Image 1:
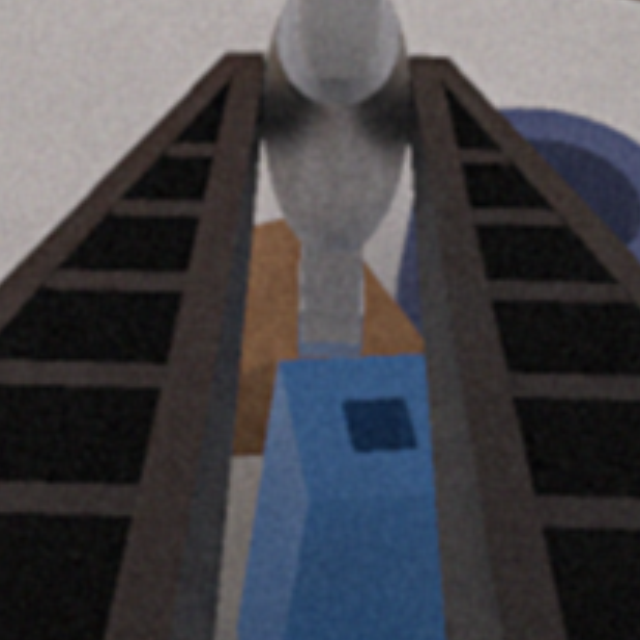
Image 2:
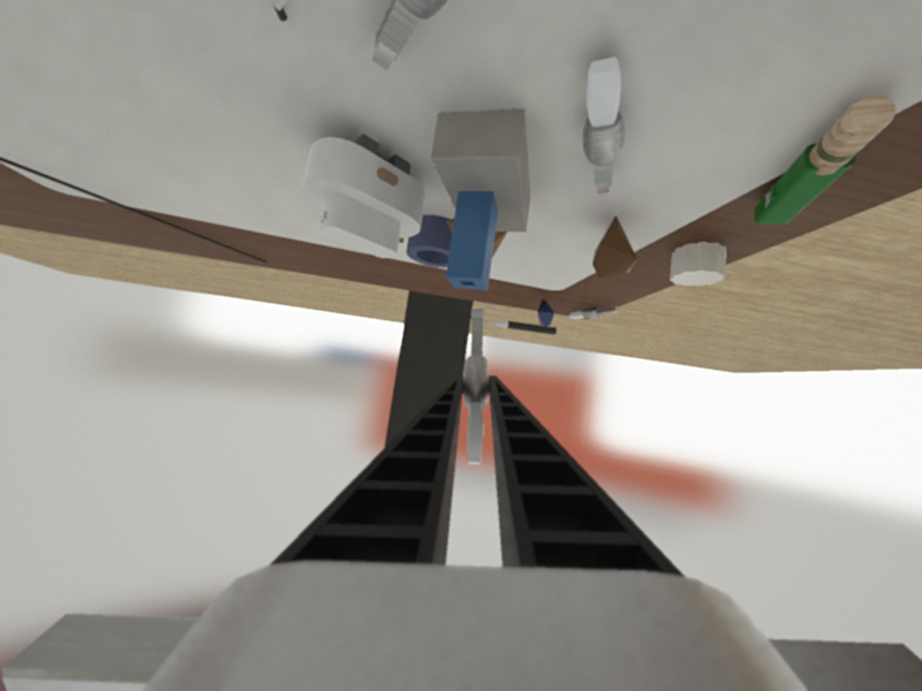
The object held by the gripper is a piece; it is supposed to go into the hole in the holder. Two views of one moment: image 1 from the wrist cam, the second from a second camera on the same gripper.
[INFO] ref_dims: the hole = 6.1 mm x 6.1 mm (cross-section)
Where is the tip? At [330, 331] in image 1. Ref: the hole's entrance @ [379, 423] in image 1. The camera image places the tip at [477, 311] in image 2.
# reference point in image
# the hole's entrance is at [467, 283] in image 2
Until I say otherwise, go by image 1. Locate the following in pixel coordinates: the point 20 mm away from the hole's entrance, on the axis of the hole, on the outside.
[412, 265]
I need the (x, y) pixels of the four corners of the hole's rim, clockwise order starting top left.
[341, 399], [405, 396], [419, 448], [353, 451]
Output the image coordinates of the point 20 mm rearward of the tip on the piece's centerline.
[333, 208]
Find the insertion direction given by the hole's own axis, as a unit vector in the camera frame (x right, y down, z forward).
[-0.12, 0.83, 0.55]
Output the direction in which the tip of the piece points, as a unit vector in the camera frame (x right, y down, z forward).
[0.00, 0.66, 0.76]
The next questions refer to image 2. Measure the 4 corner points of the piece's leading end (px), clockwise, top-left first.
[471, 308], [483, 308], [483, 314], [471, 314]
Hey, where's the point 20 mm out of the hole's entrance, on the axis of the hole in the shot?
[461, 326]
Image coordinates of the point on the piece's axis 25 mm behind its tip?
[476, 363]
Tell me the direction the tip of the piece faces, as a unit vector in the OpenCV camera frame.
[0.03, -0.92, 0.38]
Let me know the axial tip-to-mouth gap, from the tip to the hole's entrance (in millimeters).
12.5
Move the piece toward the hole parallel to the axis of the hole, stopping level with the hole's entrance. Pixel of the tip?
[481, 284]
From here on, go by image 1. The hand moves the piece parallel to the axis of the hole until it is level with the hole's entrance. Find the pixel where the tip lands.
[312, 428]
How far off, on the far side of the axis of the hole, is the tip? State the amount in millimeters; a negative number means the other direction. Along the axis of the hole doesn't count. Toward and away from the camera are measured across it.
-2.3
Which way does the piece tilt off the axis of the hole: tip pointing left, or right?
right
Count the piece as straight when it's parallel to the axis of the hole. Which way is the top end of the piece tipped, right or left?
It's tipped left.
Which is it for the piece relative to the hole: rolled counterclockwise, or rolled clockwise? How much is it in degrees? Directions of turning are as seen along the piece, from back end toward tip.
10° clockwise
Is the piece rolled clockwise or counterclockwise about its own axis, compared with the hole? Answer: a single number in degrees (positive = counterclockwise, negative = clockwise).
-10
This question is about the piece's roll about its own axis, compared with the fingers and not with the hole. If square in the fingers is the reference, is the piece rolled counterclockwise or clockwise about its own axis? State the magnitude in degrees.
0°
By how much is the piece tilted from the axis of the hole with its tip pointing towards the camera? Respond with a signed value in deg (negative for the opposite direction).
-17
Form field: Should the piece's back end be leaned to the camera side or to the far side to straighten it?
The back end should be leaned 17° to the far side.
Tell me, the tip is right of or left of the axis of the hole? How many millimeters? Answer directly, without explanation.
5.9 mm left
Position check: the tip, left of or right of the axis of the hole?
left
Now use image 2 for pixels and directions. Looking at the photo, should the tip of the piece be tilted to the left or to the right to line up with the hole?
To the right.
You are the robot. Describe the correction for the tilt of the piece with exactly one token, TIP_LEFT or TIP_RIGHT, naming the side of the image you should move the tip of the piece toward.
TIP_RIGHT
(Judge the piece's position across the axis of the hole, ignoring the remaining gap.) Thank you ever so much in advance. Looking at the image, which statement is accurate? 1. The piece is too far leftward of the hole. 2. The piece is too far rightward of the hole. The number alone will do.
2
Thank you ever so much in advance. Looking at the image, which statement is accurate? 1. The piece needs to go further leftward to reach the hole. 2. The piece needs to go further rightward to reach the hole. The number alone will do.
1
